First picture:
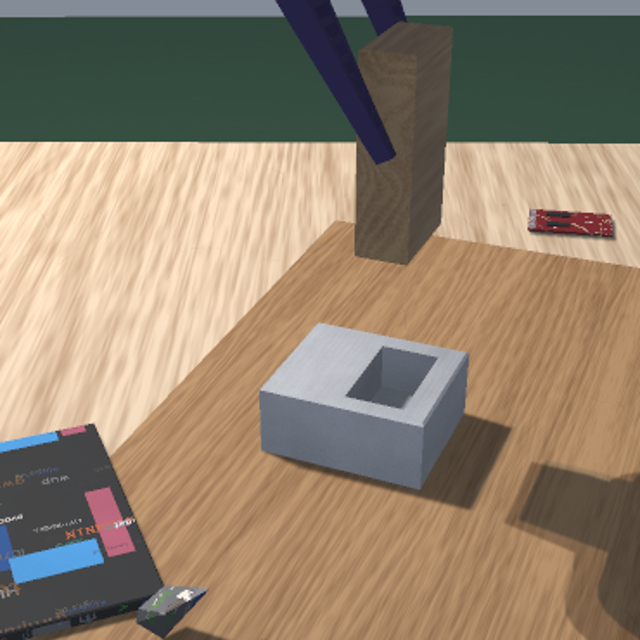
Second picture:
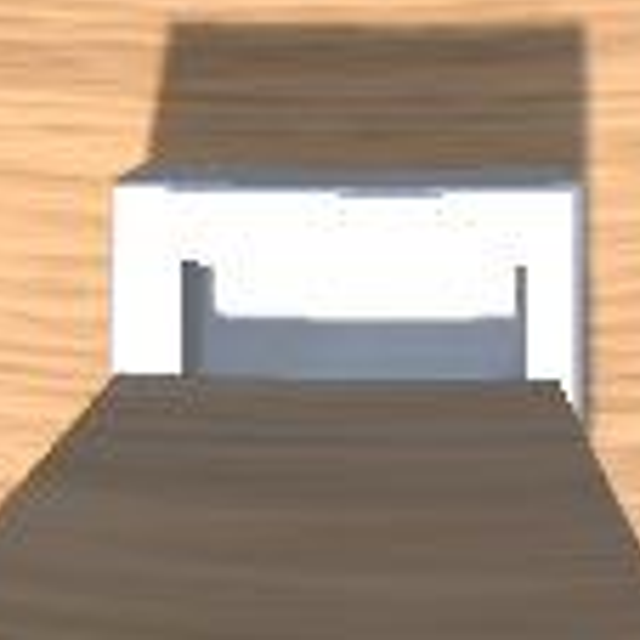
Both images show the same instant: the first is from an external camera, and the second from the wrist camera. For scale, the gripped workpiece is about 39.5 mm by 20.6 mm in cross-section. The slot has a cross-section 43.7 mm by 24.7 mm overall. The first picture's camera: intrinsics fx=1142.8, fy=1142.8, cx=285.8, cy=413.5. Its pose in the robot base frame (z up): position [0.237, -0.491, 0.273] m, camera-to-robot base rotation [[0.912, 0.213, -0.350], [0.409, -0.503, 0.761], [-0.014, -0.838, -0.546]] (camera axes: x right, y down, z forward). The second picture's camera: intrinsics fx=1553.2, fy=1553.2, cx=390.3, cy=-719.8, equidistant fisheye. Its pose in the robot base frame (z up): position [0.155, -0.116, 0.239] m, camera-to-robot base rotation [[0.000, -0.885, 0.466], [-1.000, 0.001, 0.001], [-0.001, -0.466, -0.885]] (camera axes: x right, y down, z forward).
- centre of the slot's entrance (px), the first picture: (392, 376)
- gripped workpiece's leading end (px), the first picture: (398, 240)
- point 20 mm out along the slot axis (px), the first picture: (394, 333)
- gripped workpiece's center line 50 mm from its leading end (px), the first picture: (404, 110)
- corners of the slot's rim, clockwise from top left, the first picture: (382, 346), (438, 357), (403, 409), (344, 396)
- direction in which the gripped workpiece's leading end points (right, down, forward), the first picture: [0.02, 0.84, 0.54]
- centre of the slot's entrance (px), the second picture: (353, 355)
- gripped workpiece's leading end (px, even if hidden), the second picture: (337, 478)
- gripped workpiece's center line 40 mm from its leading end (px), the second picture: (316, 630)
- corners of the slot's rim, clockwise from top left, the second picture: (182, 261), (525, 264), (525, 440), (181, 436)
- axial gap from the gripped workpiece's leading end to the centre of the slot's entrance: 60 mm
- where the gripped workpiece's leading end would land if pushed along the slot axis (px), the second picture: (353, 355)
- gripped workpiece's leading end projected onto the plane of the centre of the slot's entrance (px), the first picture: (393, 376)
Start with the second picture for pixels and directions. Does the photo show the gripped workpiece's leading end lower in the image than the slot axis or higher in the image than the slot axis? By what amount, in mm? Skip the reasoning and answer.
0 mm
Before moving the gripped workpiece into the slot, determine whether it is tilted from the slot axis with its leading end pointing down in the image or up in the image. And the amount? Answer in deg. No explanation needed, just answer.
0°
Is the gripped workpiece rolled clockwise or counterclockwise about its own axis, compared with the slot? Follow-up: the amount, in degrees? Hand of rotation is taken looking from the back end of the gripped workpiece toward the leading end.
0°
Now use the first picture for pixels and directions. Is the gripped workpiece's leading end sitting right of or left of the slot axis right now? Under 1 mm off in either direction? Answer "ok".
ok
